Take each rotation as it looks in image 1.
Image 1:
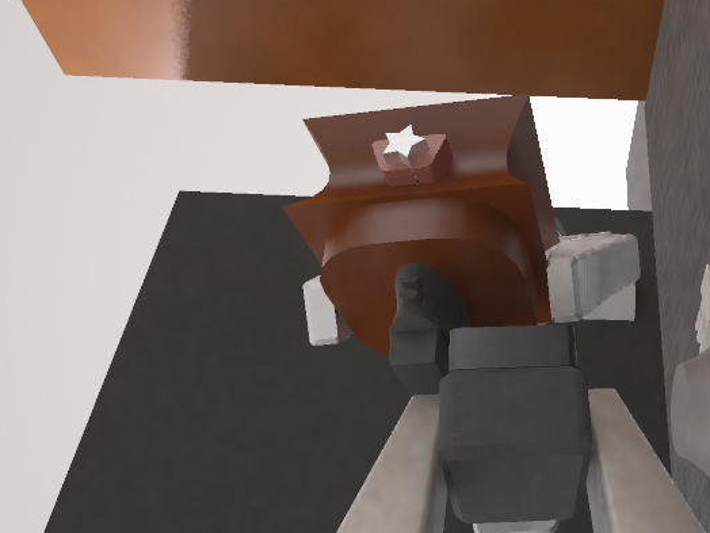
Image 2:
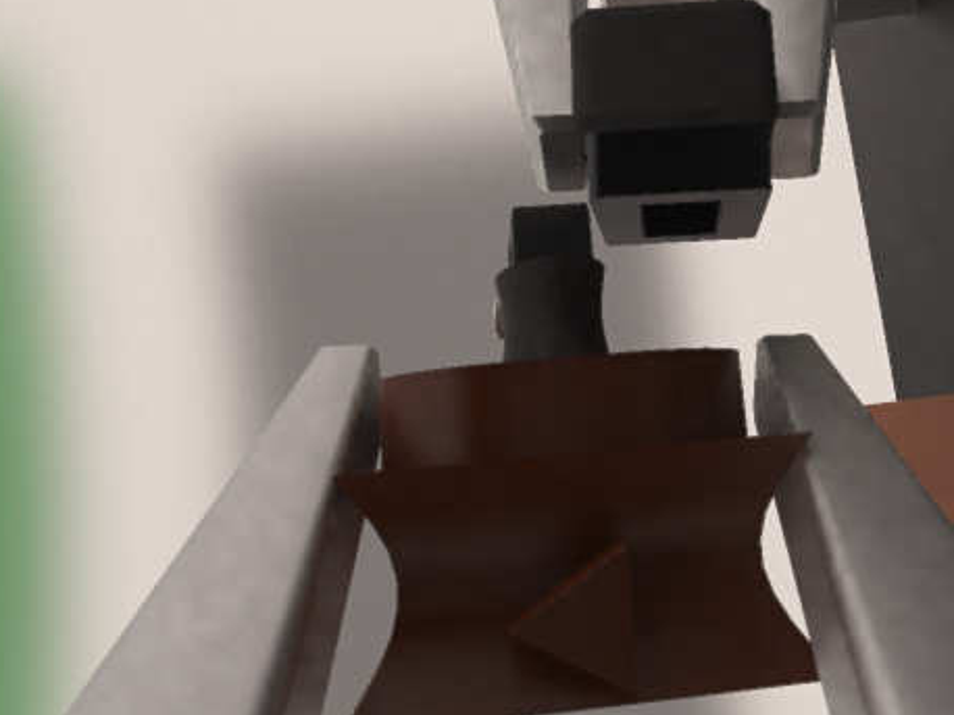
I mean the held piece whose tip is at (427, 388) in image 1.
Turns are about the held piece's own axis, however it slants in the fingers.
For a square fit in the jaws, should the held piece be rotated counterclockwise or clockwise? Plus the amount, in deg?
3.9° clockwise
